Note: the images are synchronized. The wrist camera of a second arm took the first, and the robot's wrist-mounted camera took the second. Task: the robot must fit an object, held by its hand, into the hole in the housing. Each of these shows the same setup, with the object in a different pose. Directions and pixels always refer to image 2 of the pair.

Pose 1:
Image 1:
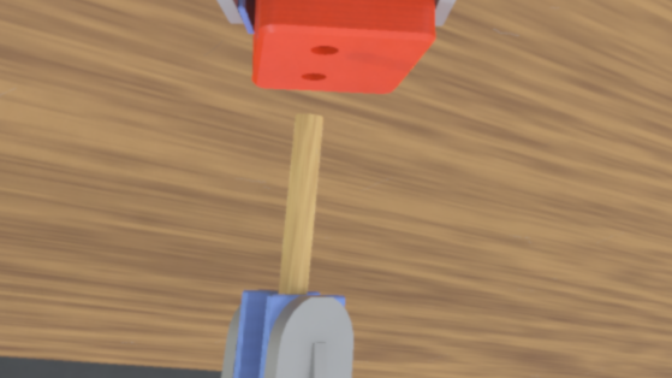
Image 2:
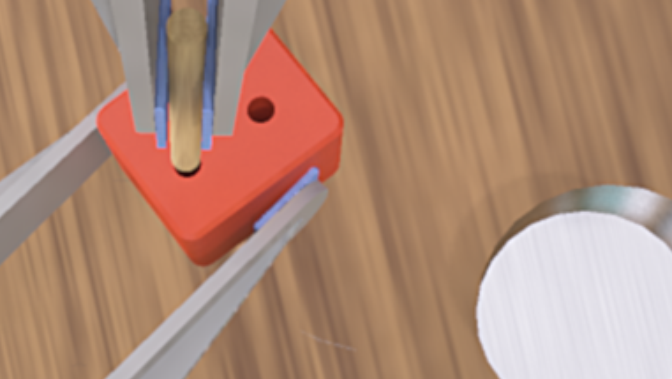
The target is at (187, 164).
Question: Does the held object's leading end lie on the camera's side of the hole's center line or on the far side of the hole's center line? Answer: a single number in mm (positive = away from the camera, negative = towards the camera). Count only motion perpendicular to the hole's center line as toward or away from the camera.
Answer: -3
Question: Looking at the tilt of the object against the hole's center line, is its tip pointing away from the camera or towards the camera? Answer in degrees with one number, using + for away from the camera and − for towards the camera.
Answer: 3
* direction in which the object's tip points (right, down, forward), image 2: [0.03, 0.16, 0.99]
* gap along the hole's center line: 14 mm

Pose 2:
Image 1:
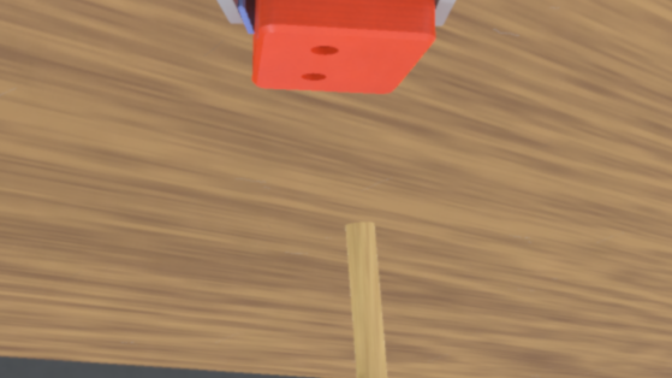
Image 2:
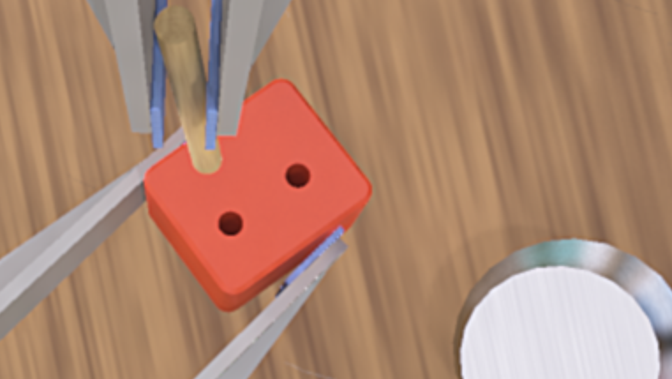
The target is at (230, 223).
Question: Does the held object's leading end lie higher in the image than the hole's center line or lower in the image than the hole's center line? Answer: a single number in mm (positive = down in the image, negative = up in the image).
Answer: -4
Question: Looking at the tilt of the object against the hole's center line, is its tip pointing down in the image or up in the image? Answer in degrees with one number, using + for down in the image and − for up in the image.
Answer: 1
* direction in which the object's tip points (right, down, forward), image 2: [0.12, 0.17, 0.98]
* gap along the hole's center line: 35 mm
